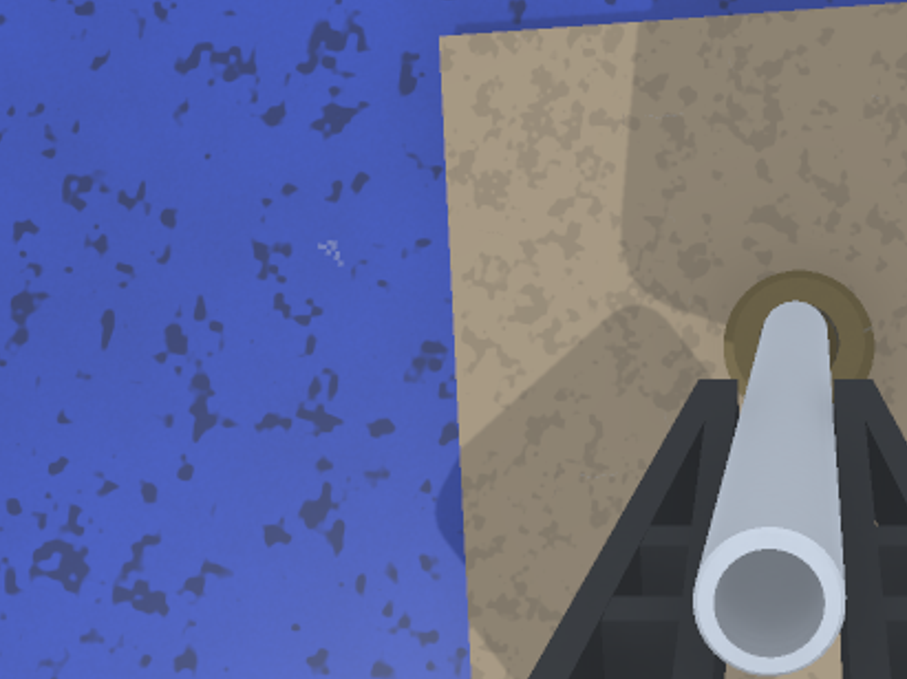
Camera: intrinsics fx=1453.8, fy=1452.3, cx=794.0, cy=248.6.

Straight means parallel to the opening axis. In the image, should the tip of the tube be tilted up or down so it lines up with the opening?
down
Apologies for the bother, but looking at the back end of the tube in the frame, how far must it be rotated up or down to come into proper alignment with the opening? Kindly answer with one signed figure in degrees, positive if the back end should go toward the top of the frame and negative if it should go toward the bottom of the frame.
+10°
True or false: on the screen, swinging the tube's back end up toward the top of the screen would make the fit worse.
False
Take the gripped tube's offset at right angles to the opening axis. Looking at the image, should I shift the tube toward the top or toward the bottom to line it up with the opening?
Shift it toward the bottom of the image.
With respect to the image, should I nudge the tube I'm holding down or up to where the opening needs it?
down
